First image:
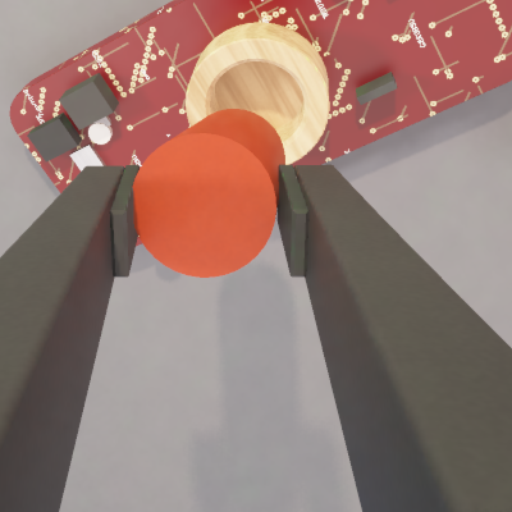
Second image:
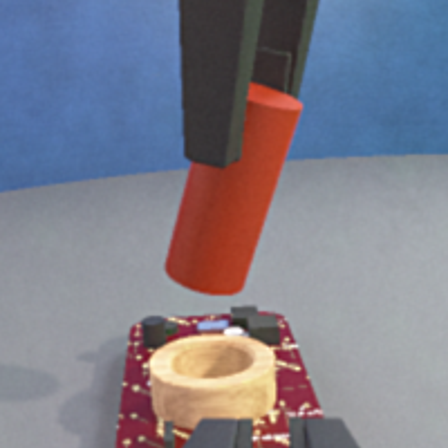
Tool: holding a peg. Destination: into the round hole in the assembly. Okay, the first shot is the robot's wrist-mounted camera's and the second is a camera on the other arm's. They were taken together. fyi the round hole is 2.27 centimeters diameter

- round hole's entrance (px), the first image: (256, 108)
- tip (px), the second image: (204, 274)
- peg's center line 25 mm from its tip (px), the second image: (229, 188)
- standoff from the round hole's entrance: 22.6 mm
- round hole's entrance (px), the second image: (211, 358)
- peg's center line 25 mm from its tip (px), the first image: (221, 178)
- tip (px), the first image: (233, 159)
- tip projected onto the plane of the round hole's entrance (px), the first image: (242, 117)
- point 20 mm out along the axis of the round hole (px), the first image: (250, 144)
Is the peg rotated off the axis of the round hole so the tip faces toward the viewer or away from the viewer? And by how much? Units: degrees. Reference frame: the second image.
9 degrees away
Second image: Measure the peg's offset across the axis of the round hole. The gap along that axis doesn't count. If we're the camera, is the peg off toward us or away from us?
away from us
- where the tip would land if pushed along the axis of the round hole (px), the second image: (208, 352)
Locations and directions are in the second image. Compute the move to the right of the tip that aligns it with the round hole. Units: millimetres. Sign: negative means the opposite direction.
0.6
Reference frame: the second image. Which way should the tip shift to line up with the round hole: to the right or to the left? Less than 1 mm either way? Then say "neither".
neither
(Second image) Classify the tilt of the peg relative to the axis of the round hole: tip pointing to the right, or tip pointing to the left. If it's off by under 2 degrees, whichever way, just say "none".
left
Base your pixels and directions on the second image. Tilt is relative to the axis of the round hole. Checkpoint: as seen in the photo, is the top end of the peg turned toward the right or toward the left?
right
